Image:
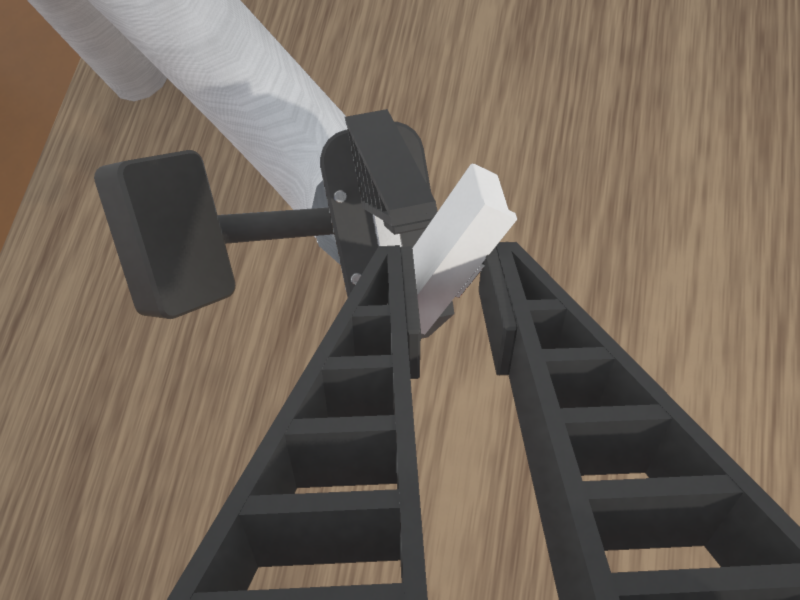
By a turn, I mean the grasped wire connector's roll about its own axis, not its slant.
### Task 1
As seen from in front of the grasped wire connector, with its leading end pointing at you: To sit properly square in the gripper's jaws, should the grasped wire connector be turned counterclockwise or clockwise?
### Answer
Clockwise

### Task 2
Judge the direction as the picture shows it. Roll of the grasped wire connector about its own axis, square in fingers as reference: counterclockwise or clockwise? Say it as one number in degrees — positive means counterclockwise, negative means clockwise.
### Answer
-29

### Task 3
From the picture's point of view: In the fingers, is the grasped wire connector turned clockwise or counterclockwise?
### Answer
Clockwise
